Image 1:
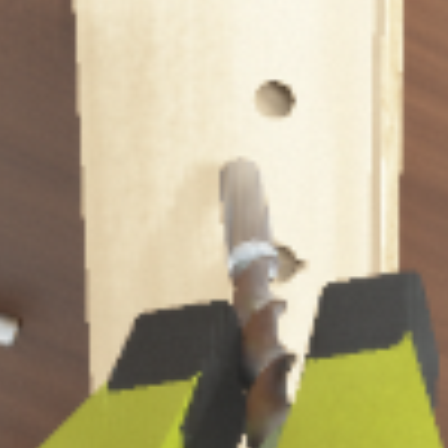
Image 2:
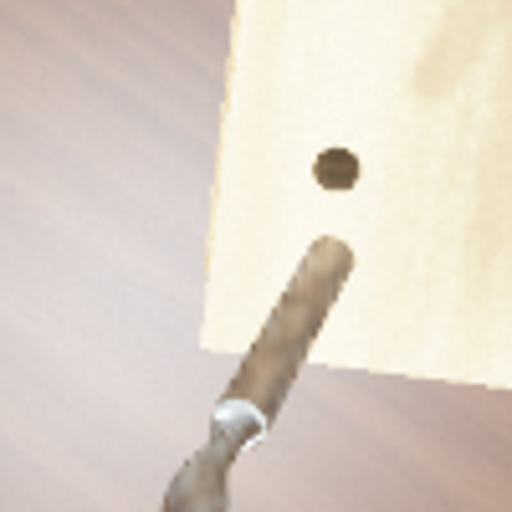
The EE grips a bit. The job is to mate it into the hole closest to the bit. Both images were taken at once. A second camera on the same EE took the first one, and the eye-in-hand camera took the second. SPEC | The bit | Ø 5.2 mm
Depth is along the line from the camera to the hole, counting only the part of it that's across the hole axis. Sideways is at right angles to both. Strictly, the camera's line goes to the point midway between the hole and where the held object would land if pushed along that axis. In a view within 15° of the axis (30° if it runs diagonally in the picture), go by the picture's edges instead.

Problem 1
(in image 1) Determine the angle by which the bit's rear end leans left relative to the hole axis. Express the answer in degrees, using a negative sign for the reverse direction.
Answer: -8
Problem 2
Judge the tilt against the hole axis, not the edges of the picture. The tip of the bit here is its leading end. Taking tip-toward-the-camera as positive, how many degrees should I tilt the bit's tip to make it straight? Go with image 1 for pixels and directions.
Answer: 13 degrees
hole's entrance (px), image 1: (274, 100)
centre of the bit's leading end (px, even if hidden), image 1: (239, 177)
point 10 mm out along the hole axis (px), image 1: (263, 129)
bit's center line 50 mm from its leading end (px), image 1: (262, 326)
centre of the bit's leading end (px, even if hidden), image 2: (332, 255)
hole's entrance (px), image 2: (337, 170)
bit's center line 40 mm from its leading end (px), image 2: (214, 469)
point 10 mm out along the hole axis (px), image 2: (334, 194)
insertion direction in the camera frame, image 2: [-0.01, -0.27, 0.96]
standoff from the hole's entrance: 27.4 mm
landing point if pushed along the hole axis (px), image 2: (338, 180)
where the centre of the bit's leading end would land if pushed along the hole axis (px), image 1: (272, 91)
